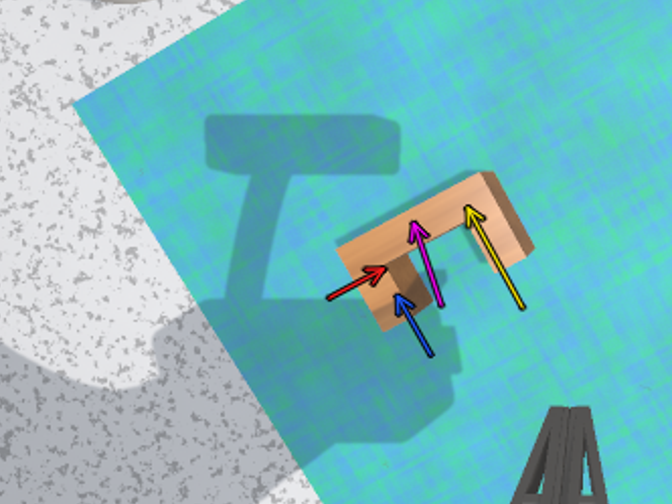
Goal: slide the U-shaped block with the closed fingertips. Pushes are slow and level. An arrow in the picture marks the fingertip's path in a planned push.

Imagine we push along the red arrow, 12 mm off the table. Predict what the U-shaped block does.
It slides along with almost no turn.
